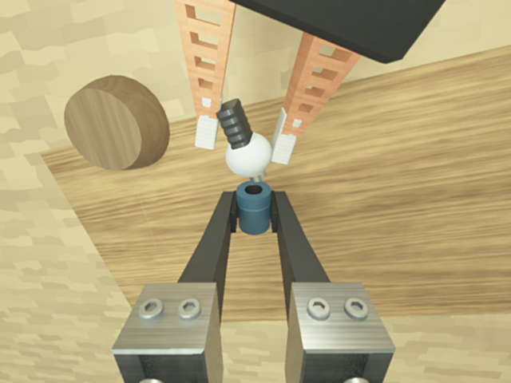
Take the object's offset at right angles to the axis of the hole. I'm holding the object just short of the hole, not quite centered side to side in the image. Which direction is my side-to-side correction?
Leftward.
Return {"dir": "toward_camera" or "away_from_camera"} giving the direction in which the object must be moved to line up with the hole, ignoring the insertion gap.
{"dir": "away_from_camera"}
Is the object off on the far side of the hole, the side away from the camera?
No
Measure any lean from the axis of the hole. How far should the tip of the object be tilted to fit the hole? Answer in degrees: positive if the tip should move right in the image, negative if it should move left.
-19.8°
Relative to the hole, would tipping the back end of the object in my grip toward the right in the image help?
Yes
